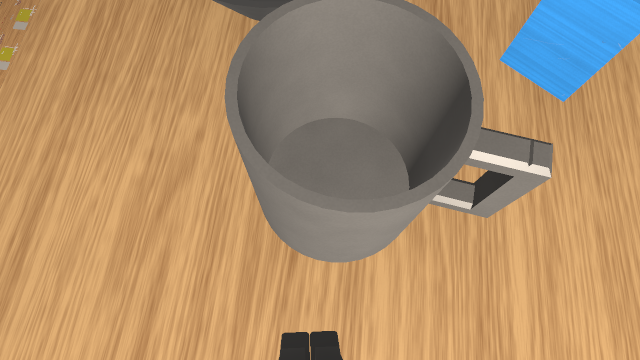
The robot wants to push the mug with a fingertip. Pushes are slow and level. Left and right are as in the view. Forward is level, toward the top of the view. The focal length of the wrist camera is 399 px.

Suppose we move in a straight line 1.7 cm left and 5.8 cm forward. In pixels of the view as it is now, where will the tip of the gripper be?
[265, 168]

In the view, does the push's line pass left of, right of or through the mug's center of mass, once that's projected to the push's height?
Left of it

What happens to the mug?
It slides, and turns clockwise by about 25° (seen from above).

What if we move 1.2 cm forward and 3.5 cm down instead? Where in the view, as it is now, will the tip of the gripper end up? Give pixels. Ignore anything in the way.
[310, 308]

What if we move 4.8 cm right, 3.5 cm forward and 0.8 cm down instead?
[442, 238]

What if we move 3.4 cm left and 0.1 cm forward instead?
[201, 338]

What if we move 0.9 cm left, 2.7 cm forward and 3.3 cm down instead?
[288, 270]

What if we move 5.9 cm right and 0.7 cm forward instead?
[494, 318]

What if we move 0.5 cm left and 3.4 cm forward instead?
[296, 233]
